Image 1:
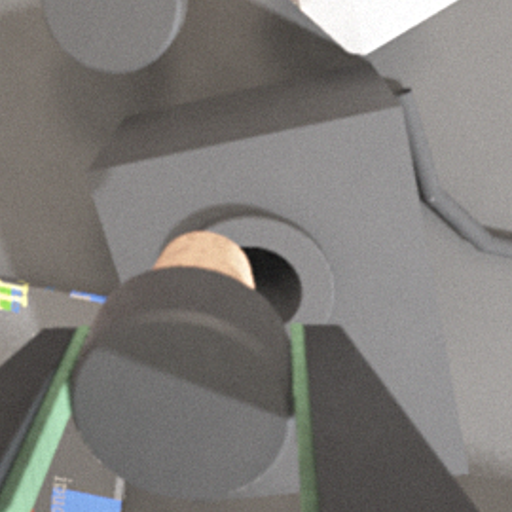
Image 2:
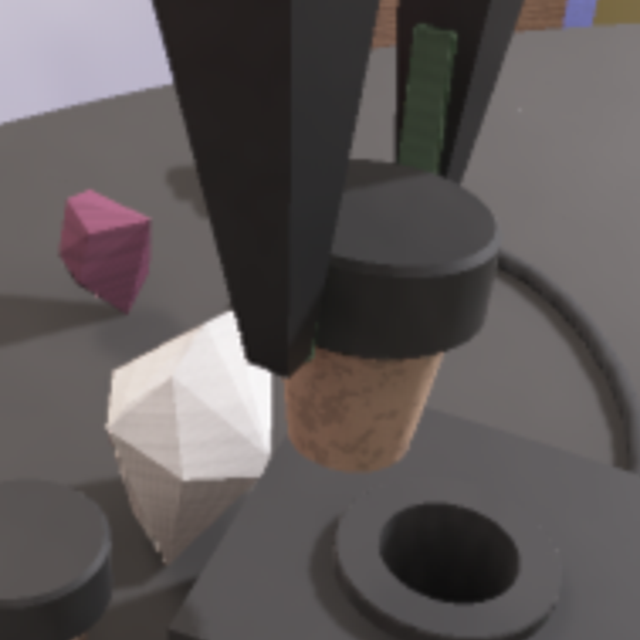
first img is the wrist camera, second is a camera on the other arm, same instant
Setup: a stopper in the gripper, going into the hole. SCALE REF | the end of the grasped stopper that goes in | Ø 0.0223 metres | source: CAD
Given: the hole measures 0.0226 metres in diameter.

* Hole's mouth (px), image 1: (251, 291)
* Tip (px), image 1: (203, 273)
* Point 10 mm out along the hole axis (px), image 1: (250, 317)
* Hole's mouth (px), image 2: (450, 551)
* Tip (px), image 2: (348, 433)
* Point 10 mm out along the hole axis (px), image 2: (461, 503)
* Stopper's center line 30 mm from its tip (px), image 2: (373, 251)
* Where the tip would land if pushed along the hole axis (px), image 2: (334, 535)
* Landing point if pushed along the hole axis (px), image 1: (212, 225)

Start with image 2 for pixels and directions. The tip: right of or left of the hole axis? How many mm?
Left, 18.1 mm

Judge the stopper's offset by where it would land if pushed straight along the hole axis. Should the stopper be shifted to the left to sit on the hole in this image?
No

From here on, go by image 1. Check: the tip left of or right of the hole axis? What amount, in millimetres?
Left, 10.1 mm
